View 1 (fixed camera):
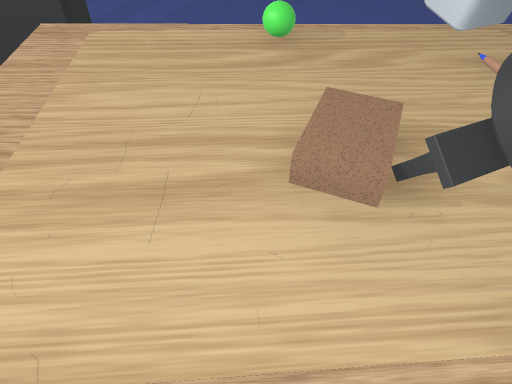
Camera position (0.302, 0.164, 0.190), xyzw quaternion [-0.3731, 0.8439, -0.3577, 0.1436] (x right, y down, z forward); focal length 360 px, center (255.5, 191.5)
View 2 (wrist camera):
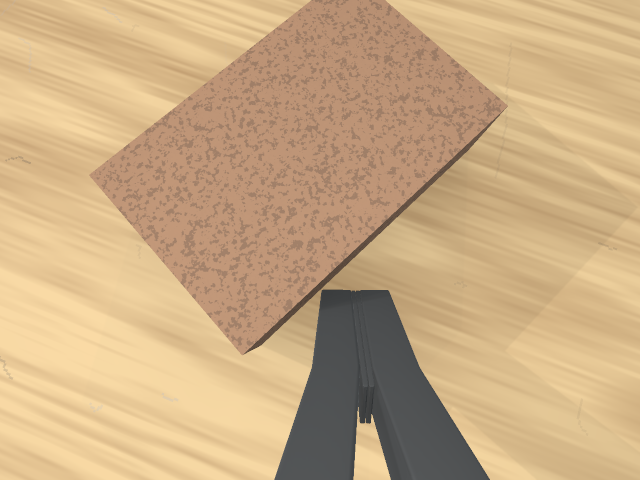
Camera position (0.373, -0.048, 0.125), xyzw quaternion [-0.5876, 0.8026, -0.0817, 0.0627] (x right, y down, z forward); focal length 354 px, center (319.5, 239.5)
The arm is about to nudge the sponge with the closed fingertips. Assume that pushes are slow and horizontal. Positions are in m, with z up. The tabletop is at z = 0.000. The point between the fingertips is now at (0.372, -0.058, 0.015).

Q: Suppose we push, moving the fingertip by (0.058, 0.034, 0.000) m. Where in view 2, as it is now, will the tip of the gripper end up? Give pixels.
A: (202, 168)

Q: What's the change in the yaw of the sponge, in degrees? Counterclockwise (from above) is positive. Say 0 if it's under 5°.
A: -47
